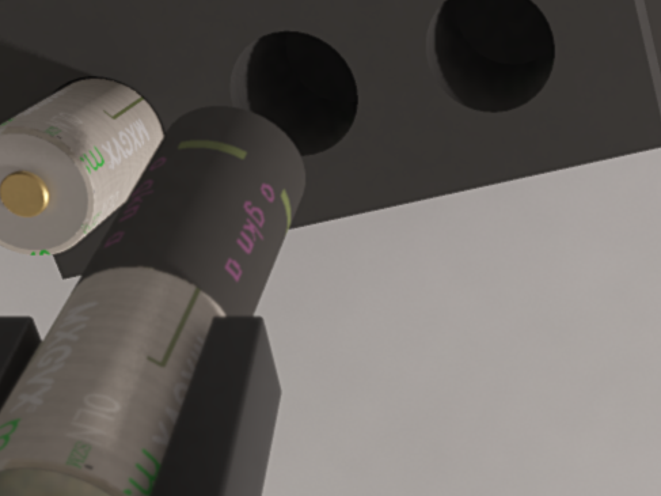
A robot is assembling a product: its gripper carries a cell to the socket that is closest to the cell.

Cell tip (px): (234, 166)
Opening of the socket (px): (294, 94)
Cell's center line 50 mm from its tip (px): (118, 401)
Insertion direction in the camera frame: [0.00, -0.36, 0.93]
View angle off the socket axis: 19.8°
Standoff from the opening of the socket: 39.7 mm
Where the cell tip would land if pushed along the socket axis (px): (299, 100)
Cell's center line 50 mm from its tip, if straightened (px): (105, 296)

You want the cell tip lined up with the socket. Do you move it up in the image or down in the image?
Up

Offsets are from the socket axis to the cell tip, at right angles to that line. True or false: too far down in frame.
True

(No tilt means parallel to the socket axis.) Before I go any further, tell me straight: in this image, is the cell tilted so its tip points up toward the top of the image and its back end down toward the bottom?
Yes

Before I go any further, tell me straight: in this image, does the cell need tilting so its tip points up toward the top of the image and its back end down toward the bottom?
No
